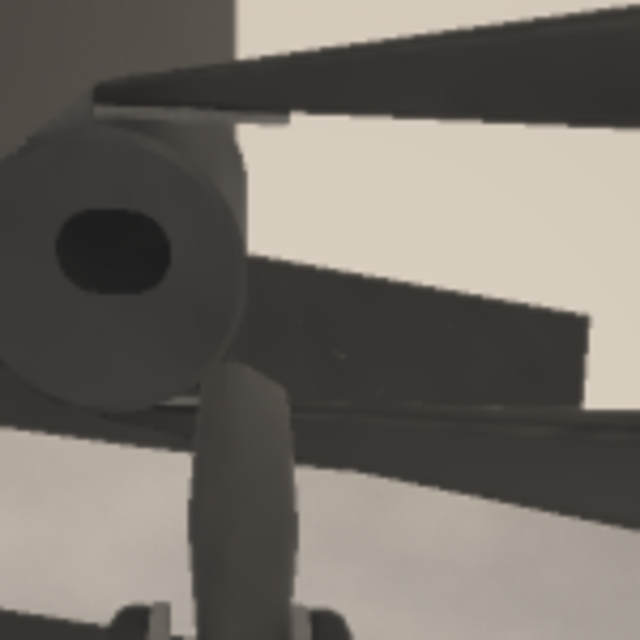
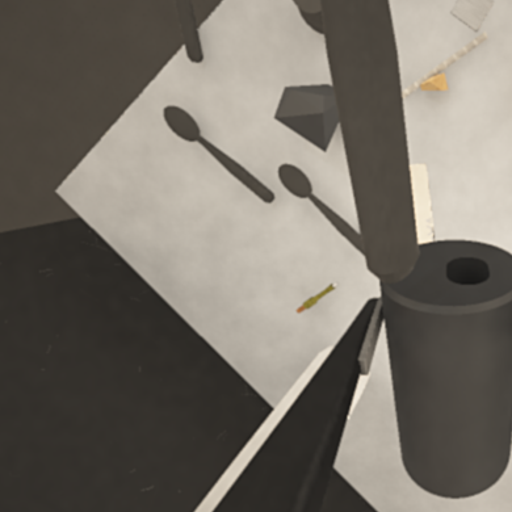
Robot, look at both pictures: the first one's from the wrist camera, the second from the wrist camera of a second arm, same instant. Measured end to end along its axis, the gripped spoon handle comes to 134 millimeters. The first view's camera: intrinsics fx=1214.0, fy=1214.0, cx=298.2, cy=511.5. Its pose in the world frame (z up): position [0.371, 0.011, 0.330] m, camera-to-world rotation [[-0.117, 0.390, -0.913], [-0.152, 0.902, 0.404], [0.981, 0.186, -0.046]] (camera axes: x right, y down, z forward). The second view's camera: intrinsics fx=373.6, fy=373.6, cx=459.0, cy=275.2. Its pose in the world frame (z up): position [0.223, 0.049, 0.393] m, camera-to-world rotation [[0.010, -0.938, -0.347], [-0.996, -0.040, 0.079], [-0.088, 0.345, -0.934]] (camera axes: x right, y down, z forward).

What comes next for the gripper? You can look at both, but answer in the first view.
Tilt the gripped spoon handle's rear end 2 deg to the near side, pivoting on its leading end. Turn it 30 deg counterclockwise, as seen from its rear end. Move the gripped spoon handle 24.0 mm left and 14.5 mm to the near side. Then guide it straight in.
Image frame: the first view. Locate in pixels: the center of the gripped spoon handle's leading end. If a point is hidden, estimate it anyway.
[244, 389]
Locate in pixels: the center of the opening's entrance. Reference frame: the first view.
[113, 252]
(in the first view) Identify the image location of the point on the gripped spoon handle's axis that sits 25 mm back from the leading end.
[244, 454]
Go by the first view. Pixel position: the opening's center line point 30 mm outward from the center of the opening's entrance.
[91, 301]
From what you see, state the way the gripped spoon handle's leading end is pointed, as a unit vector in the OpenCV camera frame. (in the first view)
[-0.04, -0.45, 0.89]
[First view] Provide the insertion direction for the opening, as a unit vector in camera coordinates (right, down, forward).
[-0.04, -0.41, 0.91]
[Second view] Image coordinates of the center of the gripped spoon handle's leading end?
[395, 274]
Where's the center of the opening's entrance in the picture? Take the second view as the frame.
[467, 270]
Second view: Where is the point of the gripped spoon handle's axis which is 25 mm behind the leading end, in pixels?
[380, 171]
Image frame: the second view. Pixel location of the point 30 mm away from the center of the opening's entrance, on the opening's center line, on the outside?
[468, 172]
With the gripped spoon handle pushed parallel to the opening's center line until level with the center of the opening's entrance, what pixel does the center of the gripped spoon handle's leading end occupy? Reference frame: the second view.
[399, 309]
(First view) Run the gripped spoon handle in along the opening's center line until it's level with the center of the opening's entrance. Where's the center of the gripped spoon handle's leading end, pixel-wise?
[244, 369]
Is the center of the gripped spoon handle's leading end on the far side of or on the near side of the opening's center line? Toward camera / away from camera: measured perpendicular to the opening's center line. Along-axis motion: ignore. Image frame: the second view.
near side
